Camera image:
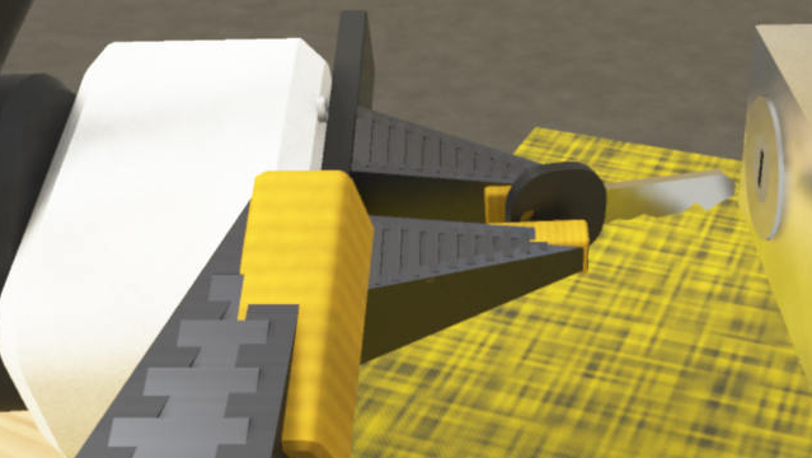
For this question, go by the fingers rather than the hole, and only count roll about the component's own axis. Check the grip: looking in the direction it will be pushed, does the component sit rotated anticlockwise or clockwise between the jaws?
It sits rotated anticlockwise between the jaws.
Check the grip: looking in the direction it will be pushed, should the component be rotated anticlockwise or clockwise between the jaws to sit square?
It should be rotated clockwise between the jaws.
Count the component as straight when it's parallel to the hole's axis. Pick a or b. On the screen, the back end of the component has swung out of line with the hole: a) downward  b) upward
a
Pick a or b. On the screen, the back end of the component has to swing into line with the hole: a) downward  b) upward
b
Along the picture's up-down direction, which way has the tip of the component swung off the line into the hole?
Upward
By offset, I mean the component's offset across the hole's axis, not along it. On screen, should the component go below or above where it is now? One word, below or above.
above
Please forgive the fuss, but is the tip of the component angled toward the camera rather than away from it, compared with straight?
No
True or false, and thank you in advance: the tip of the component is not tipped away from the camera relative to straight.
False
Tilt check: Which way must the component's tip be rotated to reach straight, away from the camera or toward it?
The tip must be rotated 17.3° toward the camera.
